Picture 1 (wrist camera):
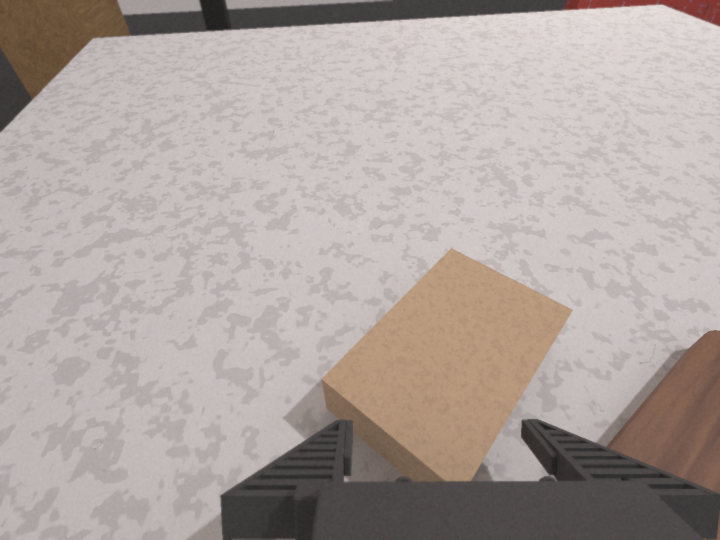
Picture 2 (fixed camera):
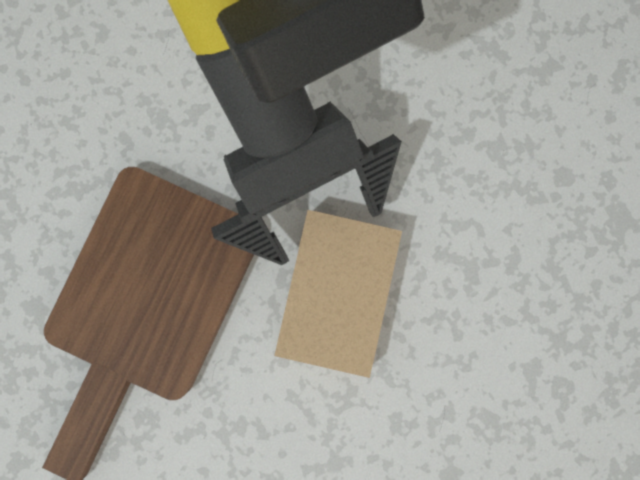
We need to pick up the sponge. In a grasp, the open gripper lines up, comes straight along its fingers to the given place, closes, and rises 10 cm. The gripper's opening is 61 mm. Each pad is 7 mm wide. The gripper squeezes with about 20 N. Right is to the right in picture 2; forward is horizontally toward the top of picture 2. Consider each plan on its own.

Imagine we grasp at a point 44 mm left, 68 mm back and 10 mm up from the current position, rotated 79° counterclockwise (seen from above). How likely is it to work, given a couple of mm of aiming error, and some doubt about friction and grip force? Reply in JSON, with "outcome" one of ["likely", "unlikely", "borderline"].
{"outcome": "unlikely"}

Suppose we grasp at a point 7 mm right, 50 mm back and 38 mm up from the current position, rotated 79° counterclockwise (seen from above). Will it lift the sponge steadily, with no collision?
No.

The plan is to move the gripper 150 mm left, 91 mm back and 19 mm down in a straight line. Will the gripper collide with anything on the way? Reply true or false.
true

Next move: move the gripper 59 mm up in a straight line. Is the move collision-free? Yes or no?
Yes
